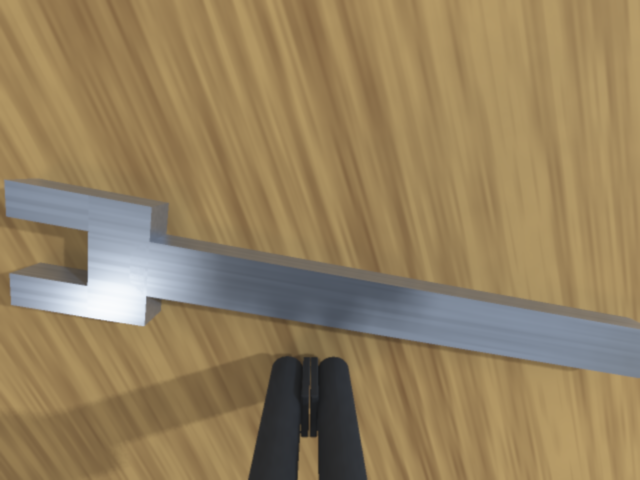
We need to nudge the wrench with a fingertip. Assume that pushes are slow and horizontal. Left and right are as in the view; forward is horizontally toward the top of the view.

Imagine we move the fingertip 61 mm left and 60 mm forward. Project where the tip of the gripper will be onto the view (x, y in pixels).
[101, 199]

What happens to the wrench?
It slides, and turns clockwise by about 20° (seen from above).

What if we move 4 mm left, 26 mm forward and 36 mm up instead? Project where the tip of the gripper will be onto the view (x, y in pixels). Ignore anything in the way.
[286, 384]

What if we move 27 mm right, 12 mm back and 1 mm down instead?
[386, 401]
